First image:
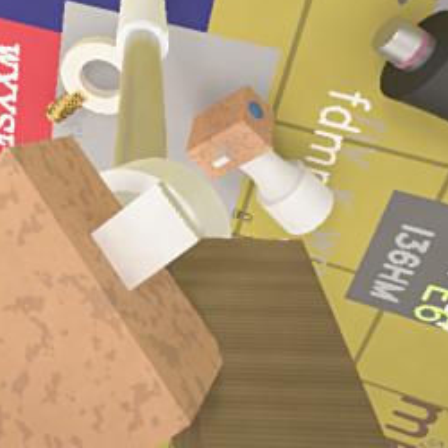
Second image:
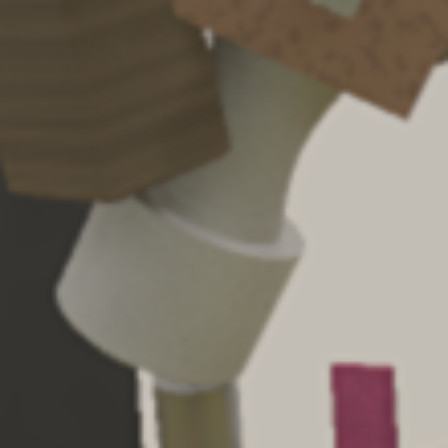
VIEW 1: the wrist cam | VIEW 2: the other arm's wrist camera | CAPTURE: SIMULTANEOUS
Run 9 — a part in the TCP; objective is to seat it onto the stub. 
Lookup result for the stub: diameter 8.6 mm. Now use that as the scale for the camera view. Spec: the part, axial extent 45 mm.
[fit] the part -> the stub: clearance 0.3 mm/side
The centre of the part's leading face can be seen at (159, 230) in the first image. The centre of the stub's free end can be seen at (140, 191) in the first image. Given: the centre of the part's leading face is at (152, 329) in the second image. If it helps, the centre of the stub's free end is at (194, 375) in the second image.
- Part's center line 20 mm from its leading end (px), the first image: (110, 265)
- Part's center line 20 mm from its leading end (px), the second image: (234, 153)
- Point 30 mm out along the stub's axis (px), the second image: (168, 80)
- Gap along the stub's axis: 5.2 mm
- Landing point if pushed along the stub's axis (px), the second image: (156, 378)
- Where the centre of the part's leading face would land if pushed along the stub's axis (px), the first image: (158, 208)
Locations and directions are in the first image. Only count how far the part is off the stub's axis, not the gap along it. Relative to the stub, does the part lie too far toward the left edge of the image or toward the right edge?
It lies too far toward the right edge.
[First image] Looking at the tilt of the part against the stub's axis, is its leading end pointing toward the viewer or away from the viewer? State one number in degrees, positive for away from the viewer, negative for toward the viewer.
23.3
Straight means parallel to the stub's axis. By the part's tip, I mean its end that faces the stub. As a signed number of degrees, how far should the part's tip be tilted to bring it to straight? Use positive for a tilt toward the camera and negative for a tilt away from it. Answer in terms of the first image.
+23.3°
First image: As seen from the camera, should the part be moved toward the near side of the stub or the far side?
near
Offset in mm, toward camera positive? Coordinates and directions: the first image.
-2.8 mm
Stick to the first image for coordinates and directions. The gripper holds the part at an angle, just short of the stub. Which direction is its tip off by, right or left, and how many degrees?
Right, 16.6 degrees
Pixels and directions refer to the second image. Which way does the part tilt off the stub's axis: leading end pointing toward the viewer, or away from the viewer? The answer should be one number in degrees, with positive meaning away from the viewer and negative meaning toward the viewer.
6.0
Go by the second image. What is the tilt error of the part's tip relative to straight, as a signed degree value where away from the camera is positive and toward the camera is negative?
+6.0°
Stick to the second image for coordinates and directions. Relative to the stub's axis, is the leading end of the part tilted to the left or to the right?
Left
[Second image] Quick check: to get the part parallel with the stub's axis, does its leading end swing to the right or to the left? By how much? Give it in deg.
Right, 27.8°
